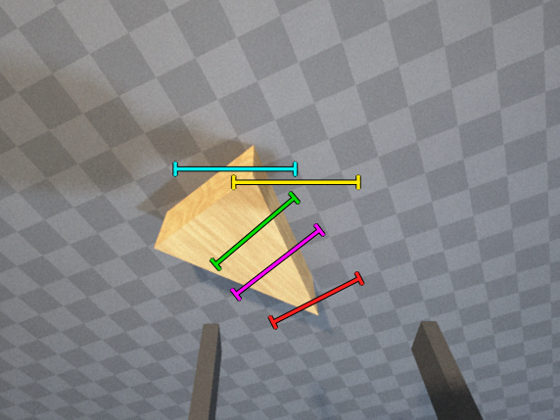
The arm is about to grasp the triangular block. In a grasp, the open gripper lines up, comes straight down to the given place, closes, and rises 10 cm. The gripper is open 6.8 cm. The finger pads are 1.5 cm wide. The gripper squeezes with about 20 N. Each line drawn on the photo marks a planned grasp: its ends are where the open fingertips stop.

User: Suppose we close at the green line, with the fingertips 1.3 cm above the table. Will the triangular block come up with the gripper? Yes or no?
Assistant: Yes
